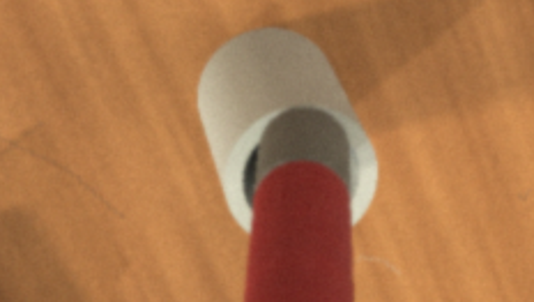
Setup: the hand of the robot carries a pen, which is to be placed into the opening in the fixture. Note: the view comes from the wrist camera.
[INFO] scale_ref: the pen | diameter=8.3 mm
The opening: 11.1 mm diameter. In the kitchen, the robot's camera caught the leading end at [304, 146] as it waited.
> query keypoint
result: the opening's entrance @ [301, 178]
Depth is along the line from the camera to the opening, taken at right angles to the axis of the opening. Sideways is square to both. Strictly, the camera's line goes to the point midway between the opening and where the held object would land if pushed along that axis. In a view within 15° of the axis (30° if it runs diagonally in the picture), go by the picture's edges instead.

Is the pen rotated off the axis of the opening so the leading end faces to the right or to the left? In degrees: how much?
Right, 8 degrees

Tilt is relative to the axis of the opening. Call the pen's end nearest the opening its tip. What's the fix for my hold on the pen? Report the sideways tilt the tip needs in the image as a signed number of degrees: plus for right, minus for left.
-8°

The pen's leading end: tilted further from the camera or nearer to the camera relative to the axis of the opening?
Further

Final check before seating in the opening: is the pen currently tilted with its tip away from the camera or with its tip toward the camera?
It is tilted with its tip 6° away from the camera.

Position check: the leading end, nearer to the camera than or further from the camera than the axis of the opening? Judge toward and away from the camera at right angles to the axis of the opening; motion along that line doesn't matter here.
Nearer

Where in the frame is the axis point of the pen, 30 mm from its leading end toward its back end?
[299, 279]

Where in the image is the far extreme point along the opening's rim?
[322, 227]

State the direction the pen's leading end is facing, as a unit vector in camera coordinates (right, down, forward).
[0.06, -0.43, 0.90]

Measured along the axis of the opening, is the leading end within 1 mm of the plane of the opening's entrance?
Yes

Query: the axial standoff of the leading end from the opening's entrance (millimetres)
1 mm

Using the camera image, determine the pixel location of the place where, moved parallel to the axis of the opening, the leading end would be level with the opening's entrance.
[302, 143]

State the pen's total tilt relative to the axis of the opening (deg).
10 degrees
